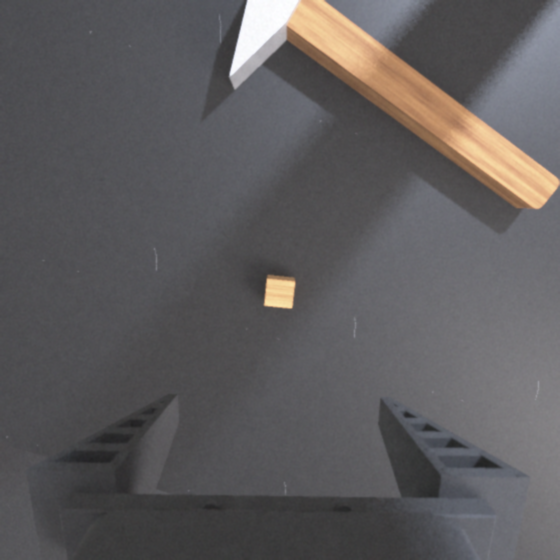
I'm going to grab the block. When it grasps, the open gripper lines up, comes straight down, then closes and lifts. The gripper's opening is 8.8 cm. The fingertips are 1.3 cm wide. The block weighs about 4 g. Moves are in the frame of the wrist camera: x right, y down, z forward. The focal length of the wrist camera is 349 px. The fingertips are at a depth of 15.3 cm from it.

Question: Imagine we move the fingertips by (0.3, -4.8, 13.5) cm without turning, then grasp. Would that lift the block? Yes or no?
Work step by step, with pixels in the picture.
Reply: Open fingertips: (229, 290) and (336, 291)
Their height above the table: 0.3 cm
Way in: clear.
The fingers overlap it by 1.1 cm from their tips.
Width at the pads: 2.2 cm
Once gripped, the pads press on it head-on.
Weight: about 4 g
Center of mass: (279, 291), 0.1 cm horizontally from the middle of where it's gripped
The pads can hold that.
Answer: Yes
